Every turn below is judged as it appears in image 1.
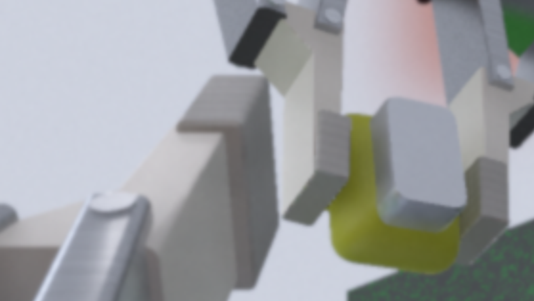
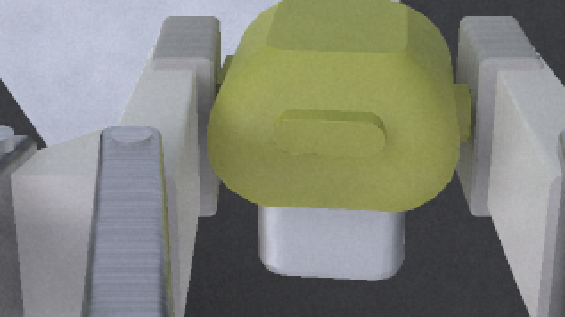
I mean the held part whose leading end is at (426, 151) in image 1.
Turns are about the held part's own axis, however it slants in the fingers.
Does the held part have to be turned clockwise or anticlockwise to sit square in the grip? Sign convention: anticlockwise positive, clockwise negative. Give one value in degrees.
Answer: -6
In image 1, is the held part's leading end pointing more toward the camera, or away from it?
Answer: Toward
